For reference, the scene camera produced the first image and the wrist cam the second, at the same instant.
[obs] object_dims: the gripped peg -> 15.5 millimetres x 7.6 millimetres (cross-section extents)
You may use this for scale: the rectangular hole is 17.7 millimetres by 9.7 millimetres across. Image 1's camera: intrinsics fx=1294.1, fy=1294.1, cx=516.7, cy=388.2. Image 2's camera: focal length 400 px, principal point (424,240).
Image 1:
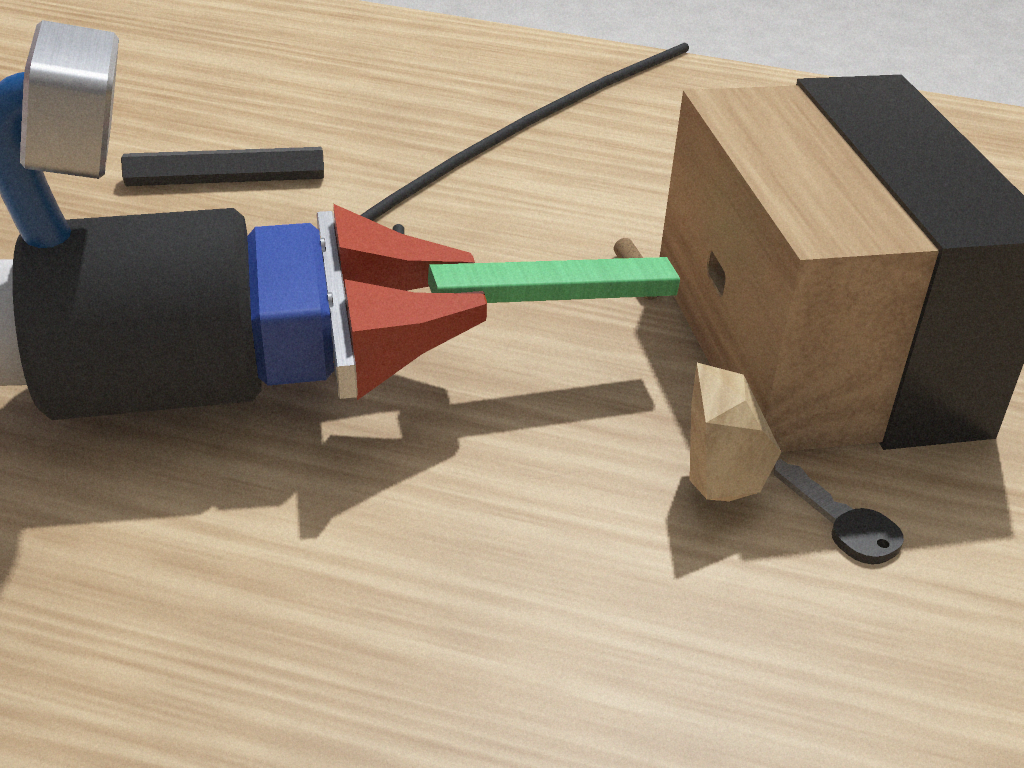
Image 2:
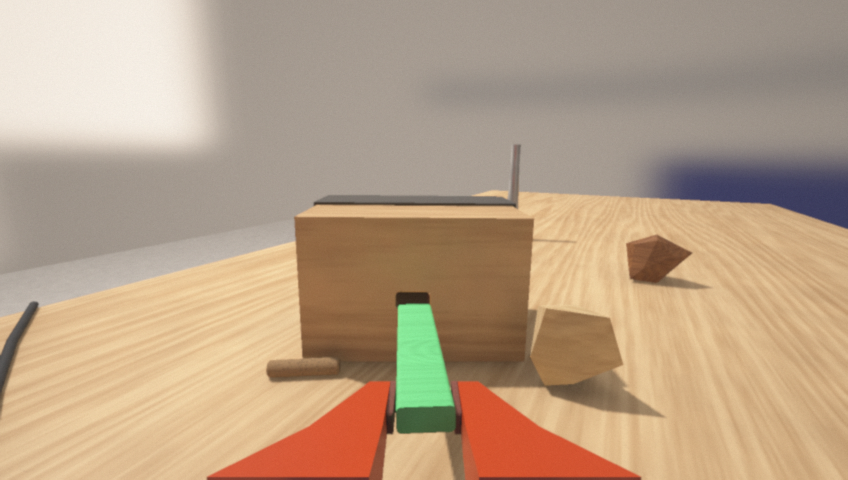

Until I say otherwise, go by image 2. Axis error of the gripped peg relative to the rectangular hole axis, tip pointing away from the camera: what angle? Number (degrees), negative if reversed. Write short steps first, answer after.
Tip at (414,312)
50 mm back along its center line: (419,358)
If it were straight, that would be at (413,367)
The difference has a component of 8.3 px nearer to the camera
At about 2.6 px/mm, that's 8.3 / 2.6 = 3.2 mm
Its back end leans asin(3.2 / 50) = 4° that way, so its tip points further from the camera
So: 4

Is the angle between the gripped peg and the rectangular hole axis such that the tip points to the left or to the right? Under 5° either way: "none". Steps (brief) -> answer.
Tip at (414,312)
50 mm back along its center line: (419,358)
If it were straight, that would be at (413,367)
The difference has a component of 5.5 px to the right
At about 2.84 px/mm, that's 5.5 / 2.84 = 1.9 mm
Its back end leans asin(1.9 / 50) = 2° that way, so its tip points to the left
So: none

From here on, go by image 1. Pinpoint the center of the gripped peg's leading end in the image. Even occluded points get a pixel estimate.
(671,276)

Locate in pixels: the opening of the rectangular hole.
(715,273)

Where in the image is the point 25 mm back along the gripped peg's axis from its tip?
(604,278)

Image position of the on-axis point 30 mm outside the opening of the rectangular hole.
(635,279)

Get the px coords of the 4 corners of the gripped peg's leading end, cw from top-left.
(665,255), (680,278), (676,296), (662,273)

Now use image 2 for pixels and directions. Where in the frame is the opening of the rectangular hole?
(412,301)

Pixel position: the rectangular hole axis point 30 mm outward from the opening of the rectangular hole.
(412,325)

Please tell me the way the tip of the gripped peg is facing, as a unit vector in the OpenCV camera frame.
[-0.06, -0.15, 0.99]

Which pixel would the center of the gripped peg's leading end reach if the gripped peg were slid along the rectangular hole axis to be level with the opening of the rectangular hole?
(414,299)

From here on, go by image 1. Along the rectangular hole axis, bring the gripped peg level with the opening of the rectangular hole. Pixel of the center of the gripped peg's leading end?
(717,272)
